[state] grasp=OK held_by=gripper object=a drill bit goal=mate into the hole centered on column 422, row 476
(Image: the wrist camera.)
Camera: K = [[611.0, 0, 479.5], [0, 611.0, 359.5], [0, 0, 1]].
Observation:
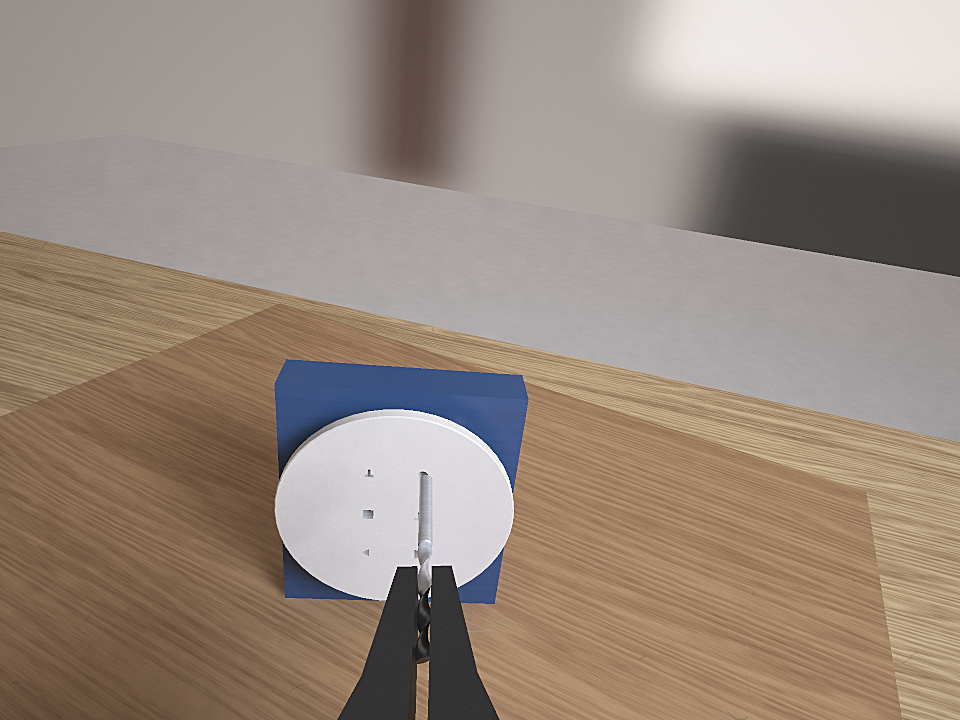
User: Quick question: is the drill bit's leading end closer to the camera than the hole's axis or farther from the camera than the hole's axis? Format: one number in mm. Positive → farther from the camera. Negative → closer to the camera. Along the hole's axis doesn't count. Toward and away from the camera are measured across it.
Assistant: -21.1

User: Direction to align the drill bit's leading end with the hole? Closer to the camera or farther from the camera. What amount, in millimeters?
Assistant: farther, 21.1 mm

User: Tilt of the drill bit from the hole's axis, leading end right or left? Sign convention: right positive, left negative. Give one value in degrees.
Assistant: -1

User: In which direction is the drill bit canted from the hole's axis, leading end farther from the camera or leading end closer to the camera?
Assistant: closer

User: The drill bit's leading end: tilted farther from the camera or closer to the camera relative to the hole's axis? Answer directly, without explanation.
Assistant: closer
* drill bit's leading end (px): [426, 479]
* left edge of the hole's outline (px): [417, 475]
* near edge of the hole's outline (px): [422, 471]
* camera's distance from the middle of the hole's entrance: 20.5 cm
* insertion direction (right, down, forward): [-0.06, -0.45, 0.89]
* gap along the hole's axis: 28.5 mm
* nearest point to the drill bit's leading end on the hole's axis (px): [420, 538]
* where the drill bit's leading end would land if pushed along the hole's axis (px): [427, 421]
